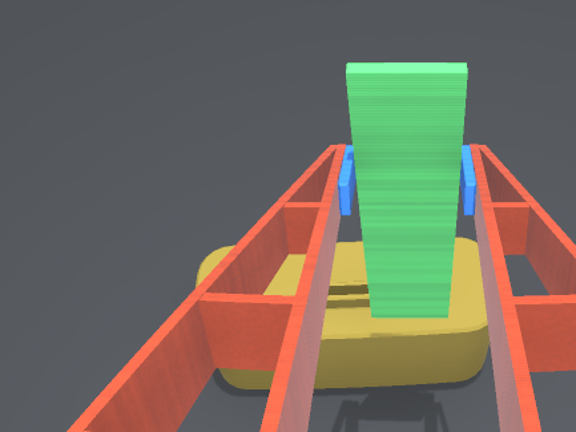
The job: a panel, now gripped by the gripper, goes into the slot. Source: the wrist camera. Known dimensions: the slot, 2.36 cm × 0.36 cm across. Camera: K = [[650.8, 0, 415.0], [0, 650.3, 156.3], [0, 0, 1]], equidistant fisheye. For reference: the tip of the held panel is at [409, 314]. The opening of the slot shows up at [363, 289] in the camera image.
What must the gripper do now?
Twist the panel 4.3° counterclockwise, as seen from its top. Shift the panel 14.3 mm left and 14.2 mm away from the camera. Then slide it straight in.
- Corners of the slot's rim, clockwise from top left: [327, 286], [399, 283], [400, 292], [327, 295]
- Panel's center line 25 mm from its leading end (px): [409, 269]
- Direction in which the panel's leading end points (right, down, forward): [0.00, 0.68, 0.73]
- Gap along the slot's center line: 8.1 mm
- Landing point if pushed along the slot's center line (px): [409, 326]
